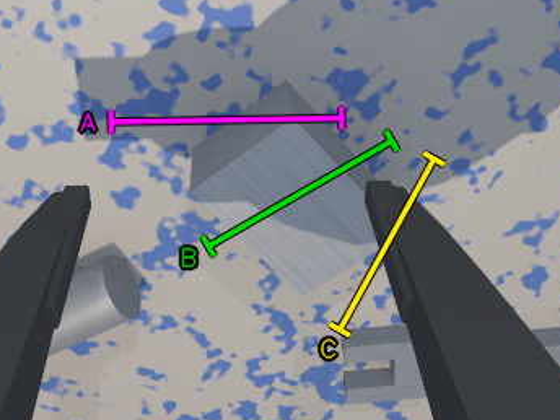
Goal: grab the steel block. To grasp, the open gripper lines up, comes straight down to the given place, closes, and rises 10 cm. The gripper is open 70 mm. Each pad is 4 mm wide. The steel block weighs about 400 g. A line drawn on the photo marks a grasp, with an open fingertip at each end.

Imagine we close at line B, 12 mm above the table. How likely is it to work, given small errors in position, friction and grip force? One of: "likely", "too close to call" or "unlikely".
likely
